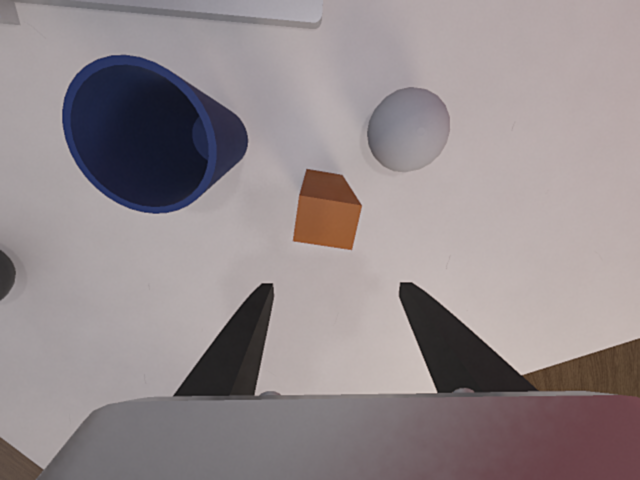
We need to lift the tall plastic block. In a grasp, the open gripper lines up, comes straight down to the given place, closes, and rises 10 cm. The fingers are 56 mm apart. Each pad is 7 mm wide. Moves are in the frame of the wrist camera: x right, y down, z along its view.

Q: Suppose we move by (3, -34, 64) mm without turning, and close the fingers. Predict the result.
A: It's held firmly, and lifts cleanly.

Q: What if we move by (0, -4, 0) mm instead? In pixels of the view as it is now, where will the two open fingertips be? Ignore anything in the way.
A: (273, 280) and (398, 279)

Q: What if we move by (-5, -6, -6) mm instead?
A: (258, 279) and (390, 277)
